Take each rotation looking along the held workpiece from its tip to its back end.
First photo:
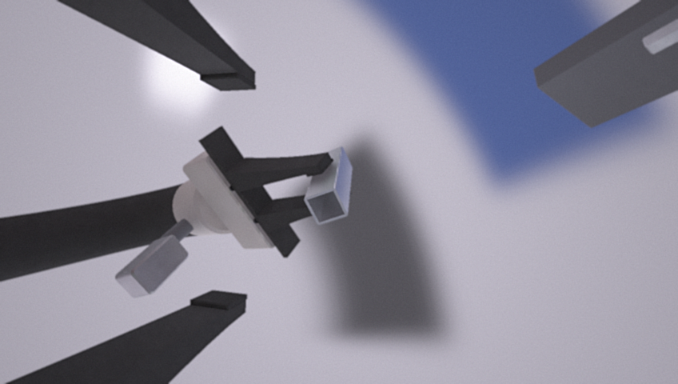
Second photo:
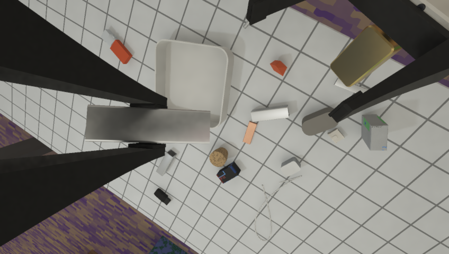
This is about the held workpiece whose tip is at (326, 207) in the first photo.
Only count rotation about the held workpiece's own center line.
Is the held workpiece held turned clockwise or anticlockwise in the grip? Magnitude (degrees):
4° clockwise
